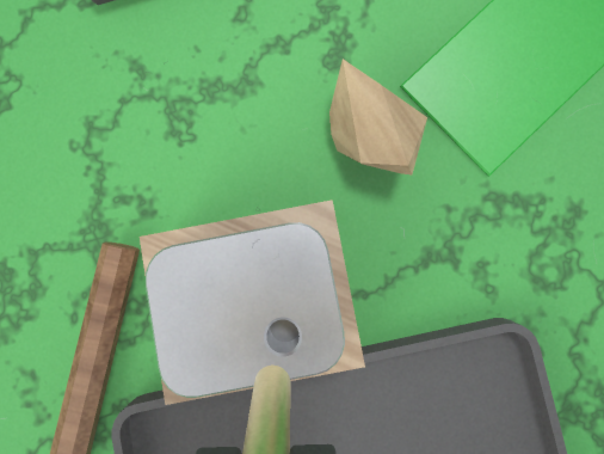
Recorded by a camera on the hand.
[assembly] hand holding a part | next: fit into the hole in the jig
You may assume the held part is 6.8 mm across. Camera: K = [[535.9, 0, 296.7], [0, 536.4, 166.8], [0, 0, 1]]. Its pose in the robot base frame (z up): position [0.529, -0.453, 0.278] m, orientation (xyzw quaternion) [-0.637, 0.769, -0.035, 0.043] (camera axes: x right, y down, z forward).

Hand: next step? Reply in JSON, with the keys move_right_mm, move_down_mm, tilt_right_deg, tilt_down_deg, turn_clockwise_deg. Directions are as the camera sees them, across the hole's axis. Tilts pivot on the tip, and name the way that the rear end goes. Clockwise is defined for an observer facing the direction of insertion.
{"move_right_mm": 0.8, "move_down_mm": -3.4, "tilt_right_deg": -2, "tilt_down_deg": -7, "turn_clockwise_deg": 0}
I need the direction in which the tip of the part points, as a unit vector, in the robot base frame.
[0.12, 0.01, -0.99]
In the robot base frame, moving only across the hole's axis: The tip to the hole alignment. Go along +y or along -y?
-y
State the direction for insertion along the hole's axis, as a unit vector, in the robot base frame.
[0.00, 0.00, -1.00]
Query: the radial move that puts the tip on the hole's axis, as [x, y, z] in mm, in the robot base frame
[3.2, -1.4, 0.0]
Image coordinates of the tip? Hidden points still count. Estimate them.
(272, 381)
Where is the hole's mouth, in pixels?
(282, 336)
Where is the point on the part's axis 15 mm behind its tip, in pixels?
(269, 419)
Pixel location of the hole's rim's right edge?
(299, 337)
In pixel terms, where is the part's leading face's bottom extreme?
(272, 395)
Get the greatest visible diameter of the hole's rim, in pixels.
34
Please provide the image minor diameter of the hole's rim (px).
33
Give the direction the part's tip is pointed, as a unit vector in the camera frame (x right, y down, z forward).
[-0.01, -0.01, 1.00]
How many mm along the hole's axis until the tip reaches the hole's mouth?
Can't tell exactly from nearly end-on: about 18 to 32 mm. A look from the side would settle it.
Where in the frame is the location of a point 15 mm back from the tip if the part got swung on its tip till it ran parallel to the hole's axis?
(266, 408)
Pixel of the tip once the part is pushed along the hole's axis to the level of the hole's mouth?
(279, 351)
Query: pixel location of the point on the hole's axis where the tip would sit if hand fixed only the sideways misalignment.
(276, 363)
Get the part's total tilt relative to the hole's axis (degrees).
7.2
